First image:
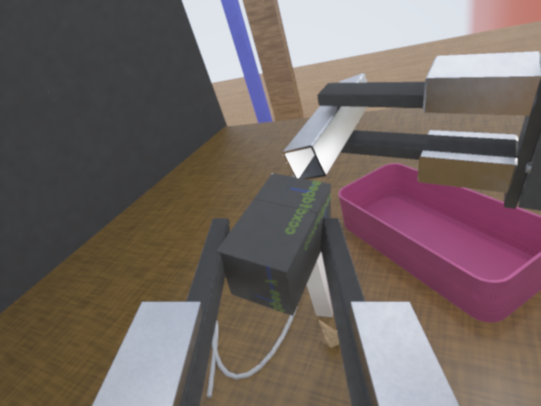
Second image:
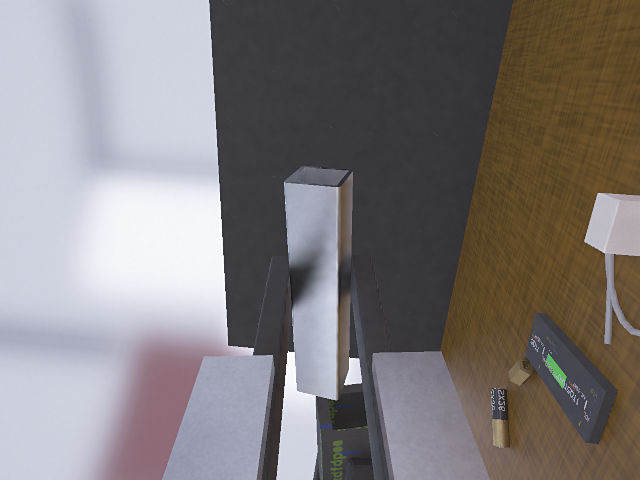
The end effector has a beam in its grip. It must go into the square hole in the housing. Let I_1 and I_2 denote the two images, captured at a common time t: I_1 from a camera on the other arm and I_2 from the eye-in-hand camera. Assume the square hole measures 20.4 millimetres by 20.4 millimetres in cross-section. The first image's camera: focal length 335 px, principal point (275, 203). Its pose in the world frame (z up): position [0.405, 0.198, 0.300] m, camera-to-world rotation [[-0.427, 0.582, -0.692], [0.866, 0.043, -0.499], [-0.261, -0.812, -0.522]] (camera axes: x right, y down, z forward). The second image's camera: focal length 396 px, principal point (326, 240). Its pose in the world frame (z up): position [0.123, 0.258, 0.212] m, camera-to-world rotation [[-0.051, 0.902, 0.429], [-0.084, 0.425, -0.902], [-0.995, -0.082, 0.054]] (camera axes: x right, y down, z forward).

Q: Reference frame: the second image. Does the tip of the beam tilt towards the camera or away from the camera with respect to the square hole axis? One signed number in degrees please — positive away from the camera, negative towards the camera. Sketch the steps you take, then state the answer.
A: If it were straight, the beam would be seen about 46° from end-on
It's seen about 44° from end-on
Its rear end leans 46 - 44 = 2° towards the camera, so its tip points away from the camera
=> 2
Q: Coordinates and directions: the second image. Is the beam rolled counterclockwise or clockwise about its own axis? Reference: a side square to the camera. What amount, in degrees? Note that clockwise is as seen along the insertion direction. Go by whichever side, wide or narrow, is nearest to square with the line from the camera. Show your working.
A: Across its tip, its midline runs from (303, 374) to (344, 383)
Square to the camera, that would run from (301, 379) to (345, 378)
So it's rolled about 18° clockwise
=> 18° clockwise
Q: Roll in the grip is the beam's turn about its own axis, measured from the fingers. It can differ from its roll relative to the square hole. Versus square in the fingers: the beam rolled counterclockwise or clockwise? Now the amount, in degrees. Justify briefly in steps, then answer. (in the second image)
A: Across its tip, its midline runs from (303, 374) to (344, 383)
Square in the fingers, that would run from (301, 379) to (345, 378)
So it's rolled about 18° clockwise
=> 18° clockwise
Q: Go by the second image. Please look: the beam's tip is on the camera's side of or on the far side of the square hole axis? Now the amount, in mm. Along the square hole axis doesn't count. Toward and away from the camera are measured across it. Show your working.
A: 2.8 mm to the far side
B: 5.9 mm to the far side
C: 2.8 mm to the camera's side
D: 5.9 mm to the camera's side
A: The second image: tip at (323, 379), square hole at (351, 409)
The first image: tip at (304, 164), square hole at (302, 201)
Let g be the gap along the axis, d the offset away from the second image's camera, and s the offset to the right in the second image
s ≈ -12.9 mm
In the second image it looks 12.4 mm out along the axis: 0.67 g + 0.74 d + 0.04 s = 12.4
In the first image it looks 18.3 mm out along the axis: 0.73 g - 0.37 d - 0.58 s = 18.3
Solving: g = 16.2 mm, d = 2.8 mm
=> A
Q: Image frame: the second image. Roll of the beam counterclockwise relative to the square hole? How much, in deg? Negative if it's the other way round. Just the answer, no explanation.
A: -23
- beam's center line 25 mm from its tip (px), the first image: (320, 140)
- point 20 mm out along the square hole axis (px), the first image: (314, 179)
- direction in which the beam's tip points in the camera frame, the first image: [-0.44, 0.63, -0.64]
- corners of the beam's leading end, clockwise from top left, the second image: (309, 359), (349, 368), (338, 401), (295, 391)
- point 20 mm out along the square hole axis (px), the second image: (351, 377)
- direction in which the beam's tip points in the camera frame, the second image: [0.01, 0.89, 0.46]
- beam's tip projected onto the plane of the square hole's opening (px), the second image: (324, 404)
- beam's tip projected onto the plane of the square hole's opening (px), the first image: (292, 181)
